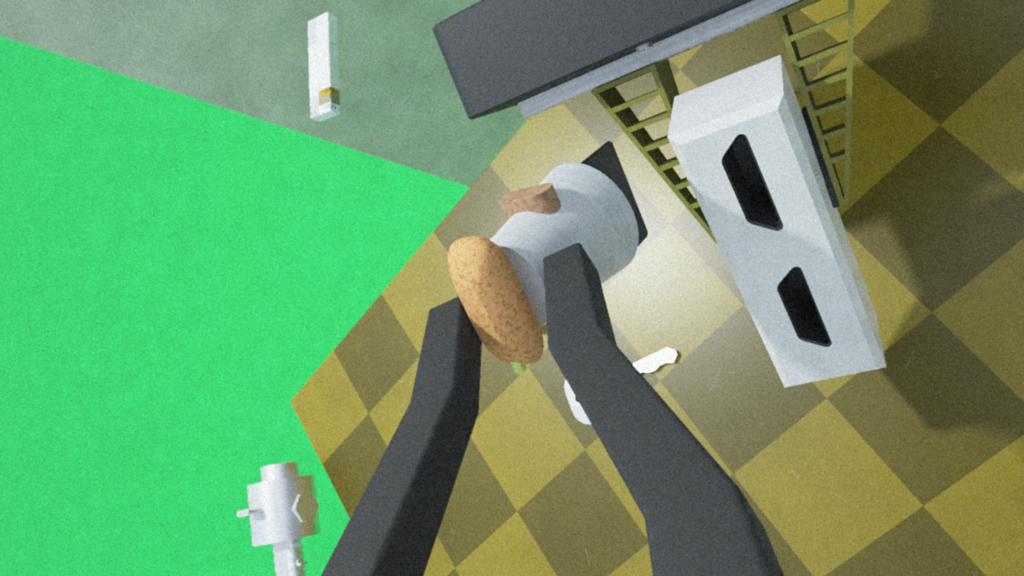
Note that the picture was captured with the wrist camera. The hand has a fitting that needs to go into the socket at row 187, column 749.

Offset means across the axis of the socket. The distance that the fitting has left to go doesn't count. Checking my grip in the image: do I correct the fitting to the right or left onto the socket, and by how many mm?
Right, 34.8 mm

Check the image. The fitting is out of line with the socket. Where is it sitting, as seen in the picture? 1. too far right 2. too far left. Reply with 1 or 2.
2

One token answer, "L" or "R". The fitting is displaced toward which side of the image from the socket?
L

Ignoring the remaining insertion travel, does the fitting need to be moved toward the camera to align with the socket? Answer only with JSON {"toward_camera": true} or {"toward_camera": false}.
{"toward_camera": true}

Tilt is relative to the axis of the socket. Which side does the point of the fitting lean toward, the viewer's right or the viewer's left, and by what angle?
The viewer's right, 22°

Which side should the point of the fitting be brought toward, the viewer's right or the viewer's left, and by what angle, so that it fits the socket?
The viewer's left, 22°

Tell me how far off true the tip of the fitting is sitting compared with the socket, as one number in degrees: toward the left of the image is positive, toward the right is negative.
-22°
